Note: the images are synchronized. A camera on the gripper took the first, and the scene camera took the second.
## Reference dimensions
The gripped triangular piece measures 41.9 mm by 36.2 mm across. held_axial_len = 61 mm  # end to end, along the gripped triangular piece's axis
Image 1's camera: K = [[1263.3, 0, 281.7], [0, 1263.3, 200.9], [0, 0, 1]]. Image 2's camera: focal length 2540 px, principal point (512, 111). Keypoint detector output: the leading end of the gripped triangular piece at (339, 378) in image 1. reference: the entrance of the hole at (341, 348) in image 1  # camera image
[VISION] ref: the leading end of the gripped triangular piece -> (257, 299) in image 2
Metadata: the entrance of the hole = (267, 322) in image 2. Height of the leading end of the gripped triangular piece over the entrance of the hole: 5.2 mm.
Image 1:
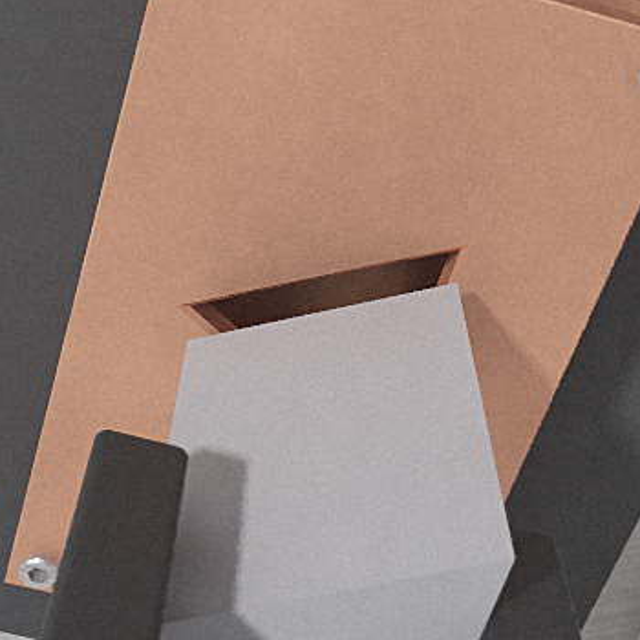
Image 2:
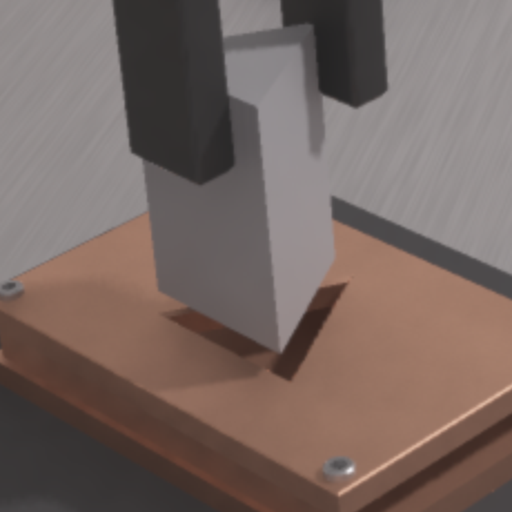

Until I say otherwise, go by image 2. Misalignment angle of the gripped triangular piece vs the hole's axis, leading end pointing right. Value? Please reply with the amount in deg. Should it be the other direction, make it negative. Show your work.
Leading end at (257, 299)
50 mm back along its center line: (239, 104)
If it were straight, that would be at (234, 104)
The difference has a component of 4.3 px right
At about 4.6 px/mm, that's 4.3 / 4.6 = 0.9 mm
Its rear end leans asin(0.9 / 50) = 1° that way, so its leading end points left
=> -1
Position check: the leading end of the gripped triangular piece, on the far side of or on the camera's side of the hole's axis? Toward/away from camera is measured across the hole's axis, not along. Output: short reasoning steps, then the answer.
Image 2: leading end at (257, 299), hole at (267, 322)
Image 1: leading end at (339, 378), hole at (341, 348)
Let g be the gap along the axis, d the offset away from image 2's camera, and s the offset to the right in image 2
s ≈ -1.5 mm
In image 2 it looks 5.3 mm out along the axis: 0.86 g + 0.52 d = 5.3
In image 1 it looks -0.6 mm across the axis (right is positive): -0.84 d - 0.55 s = -0.6
Solving: g = 5.1 mm, d = 1.7 mm
=> far side
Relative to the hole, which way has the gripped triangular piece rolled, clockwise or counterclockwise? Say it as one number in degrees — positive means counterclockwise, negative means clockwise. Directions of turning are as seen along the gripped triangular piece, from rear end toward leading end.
1
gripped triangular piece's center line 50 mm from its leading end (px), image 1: (345, 607)
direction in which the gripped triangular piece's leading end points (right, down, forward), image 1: [0.03, -0.42, 0.91]
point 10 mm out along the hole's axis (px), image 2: (262, 284)
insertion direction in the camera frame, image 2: [0.06, 0.89, 0.45]
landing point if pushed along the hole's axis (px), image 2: (260, 319)
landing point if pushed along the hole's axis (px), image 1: (338, 359)
